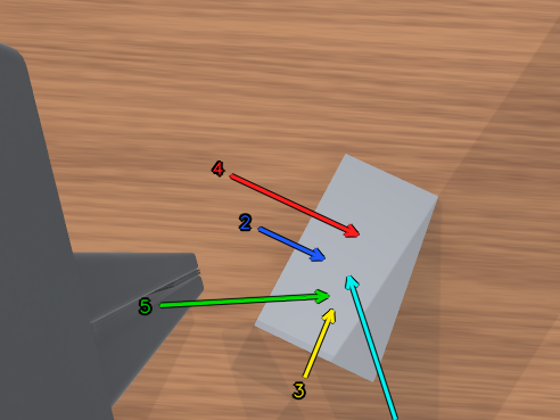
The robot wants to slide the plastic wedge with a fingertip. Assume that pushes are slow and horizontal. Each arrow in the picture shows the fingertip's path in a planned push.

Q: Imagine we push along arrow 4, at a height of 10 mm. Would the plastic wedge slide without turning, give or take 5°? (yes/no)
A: no

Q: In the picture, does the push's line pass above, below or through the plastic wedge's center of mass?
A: Above it

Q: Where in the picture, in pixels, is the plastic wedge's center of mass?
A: (348, 272)

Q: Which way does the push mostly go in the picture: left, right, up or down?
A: right

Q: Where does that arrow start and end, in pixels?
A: From (231, 176) to (356, 234)
